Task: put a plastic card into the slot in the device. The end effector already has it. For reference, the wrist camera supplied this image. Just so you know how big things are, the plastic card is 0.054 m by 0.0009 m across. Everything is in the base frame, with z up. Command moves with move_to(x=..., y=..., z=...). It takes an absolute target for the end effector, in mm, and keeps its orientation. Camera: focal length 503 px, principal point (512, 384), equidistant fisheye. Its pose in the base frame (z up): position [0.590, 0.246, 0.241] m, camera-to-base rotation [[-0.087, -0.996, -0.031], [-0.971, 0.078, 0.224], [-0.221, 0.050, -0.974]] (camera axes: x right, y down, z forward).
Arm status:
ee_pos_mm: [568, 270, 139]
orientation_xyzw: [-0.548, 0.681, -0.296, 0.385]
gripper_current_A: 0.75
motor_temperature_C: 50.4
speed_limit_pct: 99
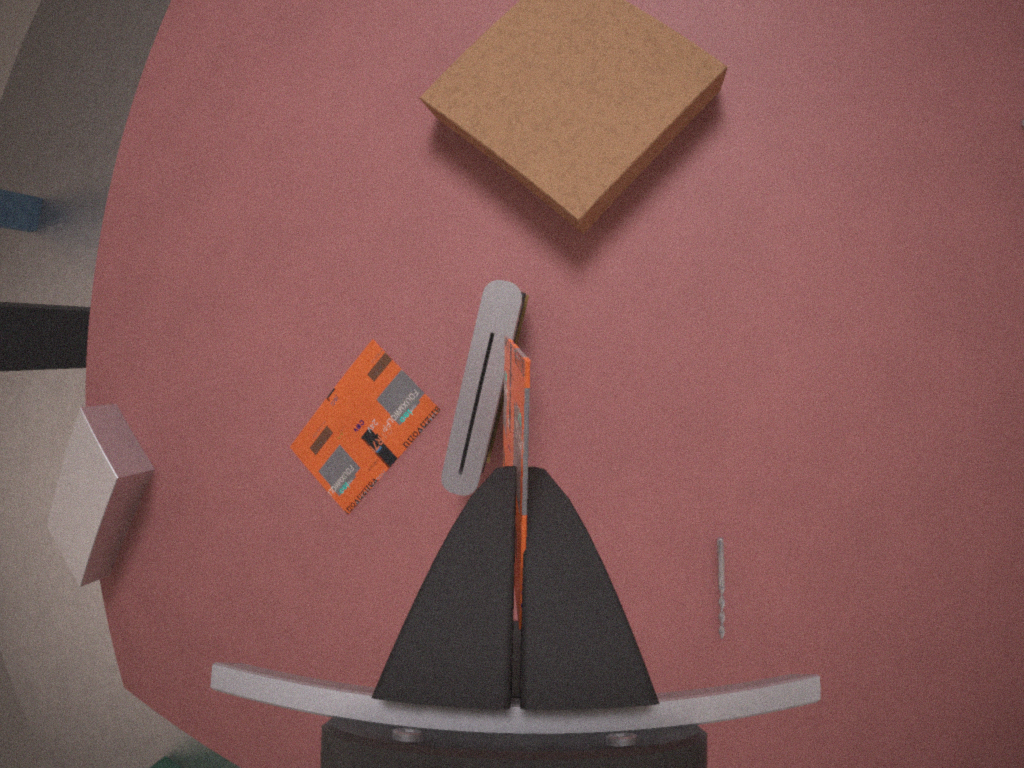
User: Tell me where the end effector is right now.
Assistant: [568, 270, 139]
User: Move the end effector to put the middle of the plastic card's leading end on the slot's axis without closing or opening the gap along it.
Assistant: move_to(x=570, y=281, z=141)
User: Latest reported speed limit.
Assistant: 99%
